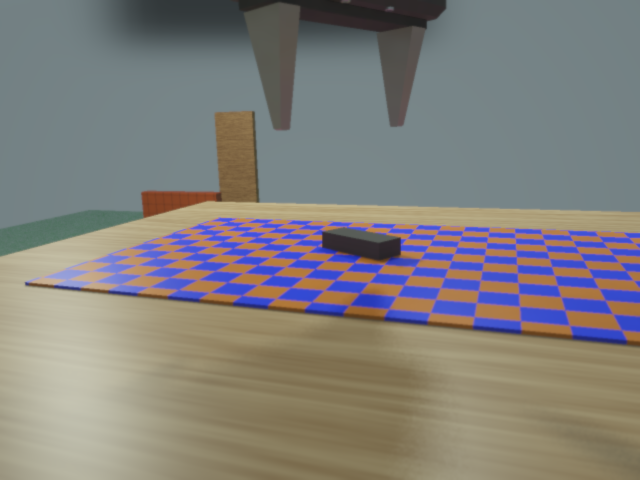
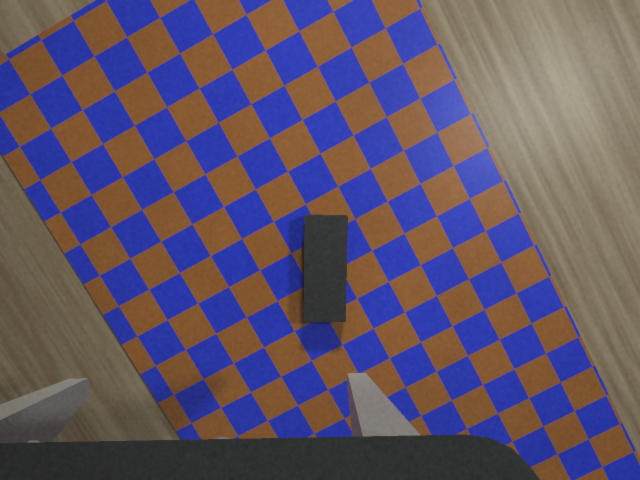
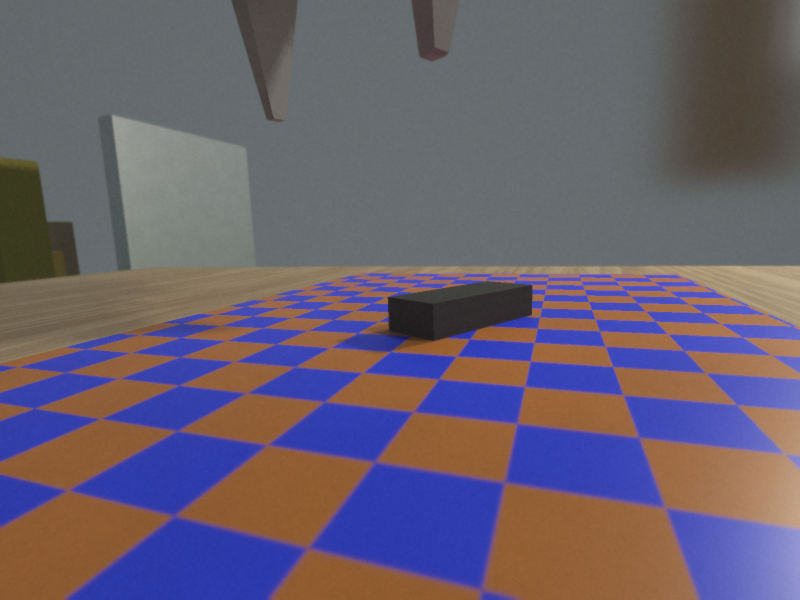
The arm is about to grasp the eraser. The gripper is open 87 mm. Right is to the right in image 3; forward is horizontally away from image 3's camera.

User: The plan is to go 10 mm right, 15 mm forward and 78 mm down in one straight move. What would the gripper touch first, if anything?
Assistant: The eraser
